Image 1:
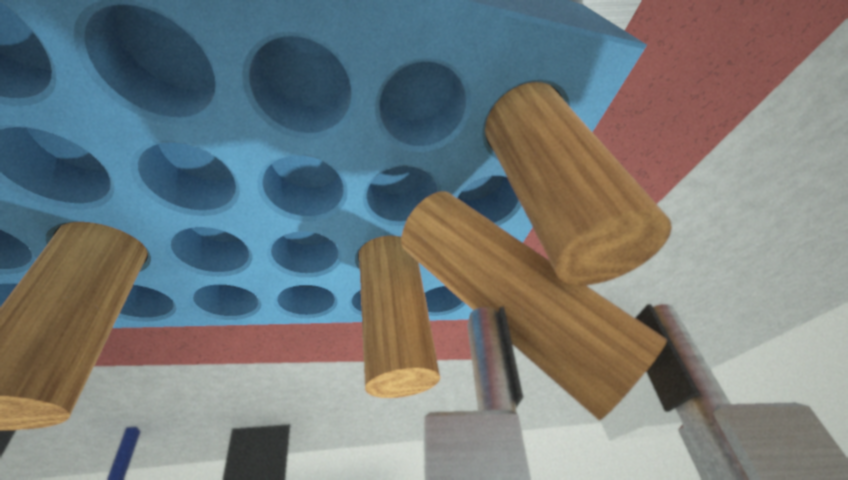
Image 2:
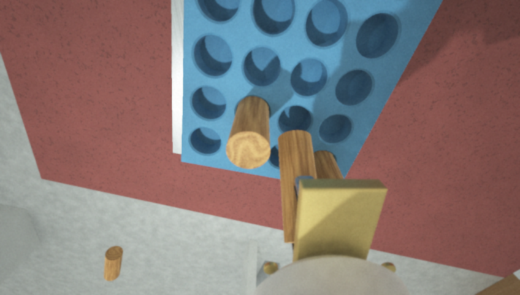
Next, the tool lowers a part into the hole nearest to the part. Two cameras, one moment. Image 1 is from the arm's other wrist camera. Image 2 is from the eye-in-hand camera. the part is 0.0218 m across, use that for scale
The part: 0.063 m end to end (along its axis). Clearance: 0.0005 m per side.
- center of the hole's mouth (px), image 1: [402, 198]
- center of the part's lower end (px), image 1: [429, 223]
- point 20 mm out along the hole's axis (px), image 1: [411, 244]
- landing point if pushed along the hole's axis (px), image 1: [423, 199]
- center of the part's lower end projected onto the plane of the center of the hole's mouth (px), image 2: [292, 130]
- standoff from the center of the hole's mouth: 11.3 mm

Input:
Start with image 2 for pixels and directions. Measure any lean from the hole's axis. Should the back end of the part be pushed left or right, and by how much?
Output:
Right, 7°

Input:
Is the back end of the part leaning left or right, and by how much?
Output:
Left, 7°

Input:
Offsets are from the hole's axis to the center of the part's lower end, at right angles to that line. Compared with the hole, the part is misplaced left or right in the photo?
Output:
Left

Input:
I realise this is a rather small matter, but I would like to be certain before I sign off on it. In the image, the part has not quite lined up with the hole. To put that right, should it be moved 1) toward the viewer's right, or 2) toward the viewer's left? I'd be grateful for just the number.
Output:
1
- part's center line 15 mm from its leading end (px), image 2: [296, 159]
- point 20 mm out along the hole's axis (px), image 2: [298, 135]
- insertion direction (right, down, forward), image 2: [0.02, -0.54, 0.84]
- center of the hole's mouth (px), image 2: [295, 121]

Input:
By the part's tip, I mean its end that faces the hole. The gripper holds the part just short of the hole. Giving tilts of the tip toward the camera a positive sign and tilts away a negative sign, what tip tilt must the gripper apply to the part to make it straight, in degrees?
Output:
-32°

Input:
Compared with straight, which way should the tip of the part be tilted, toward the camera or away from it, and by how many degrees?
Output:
Away from the camera, 32°
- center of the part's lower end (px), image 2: [294, 138]
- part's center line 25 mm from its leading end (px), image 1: [492, 272]

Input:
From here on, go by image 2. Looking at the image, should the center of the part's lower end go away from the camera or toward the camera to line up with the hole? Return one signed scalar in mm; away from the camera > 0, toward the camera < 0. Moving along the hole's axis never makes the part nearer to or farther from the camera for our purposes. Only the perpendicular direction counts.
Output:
-6.0

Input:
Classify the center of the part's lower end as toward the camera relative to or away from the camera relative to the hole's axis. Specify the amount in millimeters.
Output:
6.0 mm away
